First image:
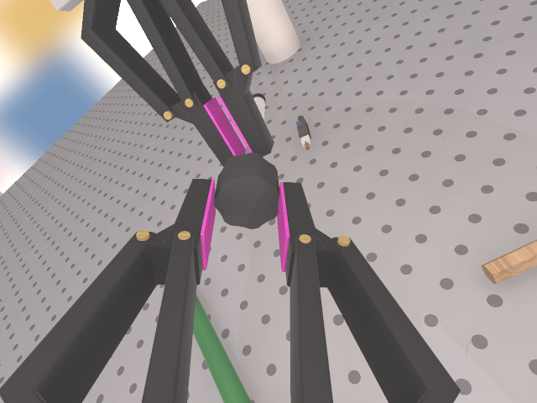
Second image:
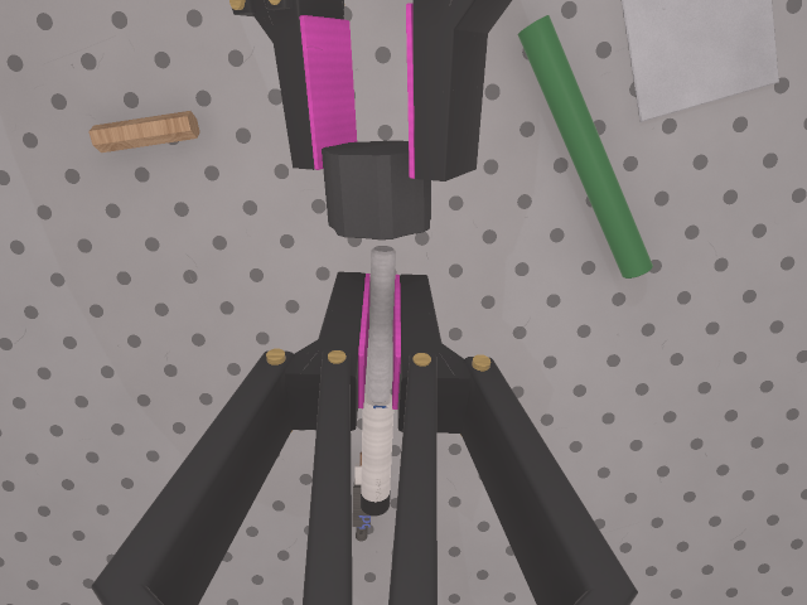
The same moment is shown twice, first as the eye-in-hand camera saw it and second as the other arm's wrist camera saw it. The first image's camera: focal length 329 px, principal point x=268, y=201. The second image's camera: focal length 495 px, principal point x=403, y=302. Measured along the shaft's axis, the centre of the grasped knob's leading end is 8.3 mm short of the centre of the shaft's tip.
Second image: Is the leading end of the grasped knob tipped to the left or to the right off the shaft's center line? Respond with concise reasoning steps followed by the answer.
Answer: Leading end at x=381, y=224
20 mm back along its center line: x=378, y=159
If it were straight, that would be at x=383, y=159
The difference has a component of 5.1 px to the left
At about 3.35 px/mm, that's 5.1 / 3.35 = 1.5 mm
Its rear end leans asin(1.5 / 20) = 4° that way, so its leading end points to the right
Answer: Right
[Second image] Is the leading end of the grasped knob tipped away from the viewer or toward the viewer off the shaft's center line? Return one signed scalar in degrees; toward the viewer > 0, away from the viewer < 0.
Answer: -1
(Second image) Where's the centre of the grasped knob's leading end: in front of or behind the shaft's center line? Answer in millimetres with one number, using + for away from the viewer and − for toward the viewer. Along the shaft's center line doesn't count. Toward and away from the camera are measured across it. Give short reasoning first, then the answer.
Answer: The second image: leading end at x=381, y=224, shaft at x=383, y=248
The first image: leading end at x=248, y=178, shaft at x=249, y=172
Let g be the gap along the axis, d the offset away from the second image's camera, and s the offset to the right in the second image
s ≈ -1.1 mm
In the second image it looks 7.5 mm out along the axis: 0.95 g + 0.3 d = 7.5
In the first image it looks 0.1 mm across the axis (right is positive): 0.62 d - 0.79 s = 0.1
Solving: g = 8.3 mm, d = -1.2 mm
Answer: -1.2
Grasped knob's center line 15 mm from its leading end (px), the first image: x=248, y=194
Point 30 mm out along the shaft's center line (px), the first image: x=244, y=205
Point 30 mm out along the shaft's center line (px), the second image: x=386, y=153
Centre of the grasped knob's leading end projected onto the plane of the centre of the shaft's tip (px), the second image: x=380, y=249
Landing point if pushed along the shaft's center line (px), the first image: x=249, y=170
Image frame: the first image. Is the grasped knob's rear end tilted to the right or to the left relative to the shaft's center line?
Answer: Right
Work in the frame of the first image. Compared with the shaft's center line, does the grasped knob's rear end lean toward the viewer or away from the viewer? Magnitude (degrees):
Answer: Toward, 3 deg
